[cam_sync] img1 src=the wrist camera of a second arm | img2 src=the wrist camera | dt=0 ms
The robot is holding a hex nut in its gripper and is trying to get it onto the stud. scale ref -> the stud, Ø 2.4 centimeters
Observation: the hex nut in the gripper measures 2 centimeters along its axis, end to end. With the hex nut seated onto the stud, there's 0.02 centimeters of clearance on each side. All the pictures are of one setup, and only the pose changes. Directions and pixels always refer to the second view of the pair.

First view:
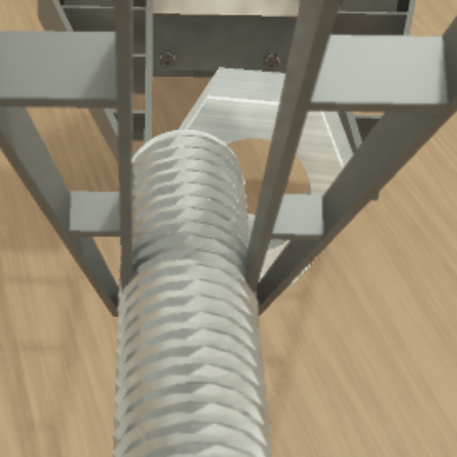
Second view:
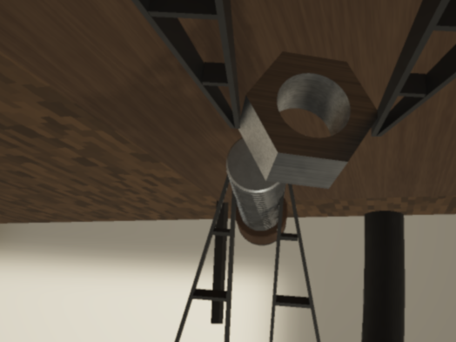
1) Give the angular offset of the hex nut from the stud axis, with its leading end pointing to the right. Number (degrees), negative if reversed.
-10
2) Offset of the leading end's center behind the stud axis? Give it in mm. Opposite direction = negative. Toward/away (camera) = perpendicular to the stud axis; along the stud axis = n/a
+7.7

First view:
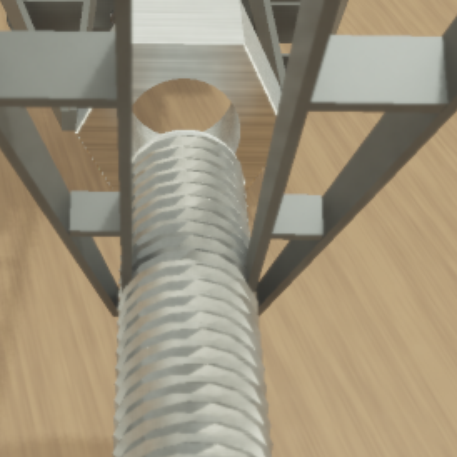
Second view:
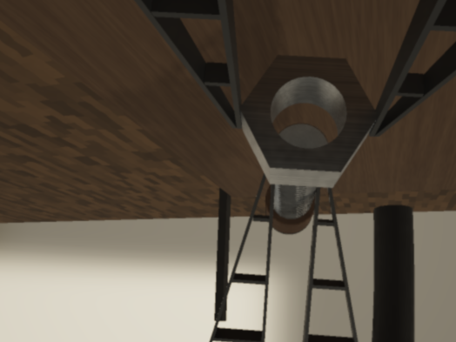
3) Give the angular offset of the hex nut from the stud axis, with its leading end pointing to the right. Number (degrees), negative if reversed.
0
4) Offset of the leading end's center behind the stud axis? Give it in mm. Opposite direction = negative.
0.0

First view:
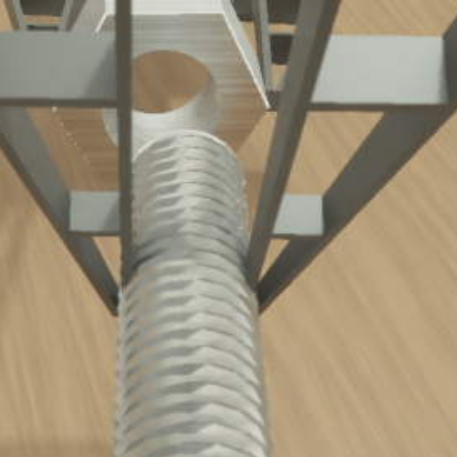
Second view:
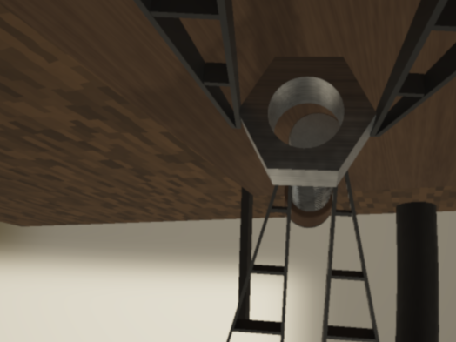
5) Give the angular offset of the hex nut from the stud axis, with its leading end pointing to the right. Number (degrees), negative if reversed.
+3
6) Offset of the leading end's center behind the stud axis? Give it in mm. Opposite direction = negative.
-5.4

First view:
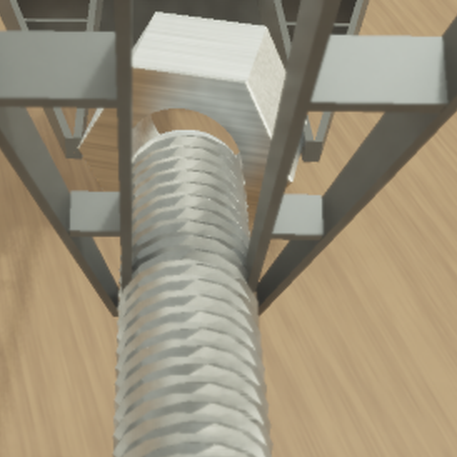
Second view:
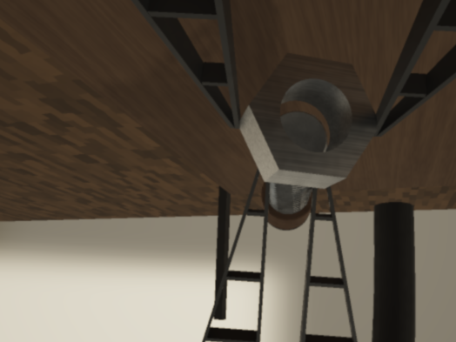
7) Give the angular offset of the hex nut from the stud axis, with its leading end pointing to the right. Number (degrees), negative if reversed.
-14
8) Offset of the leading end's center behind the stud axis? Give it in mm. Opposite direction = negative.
0.0
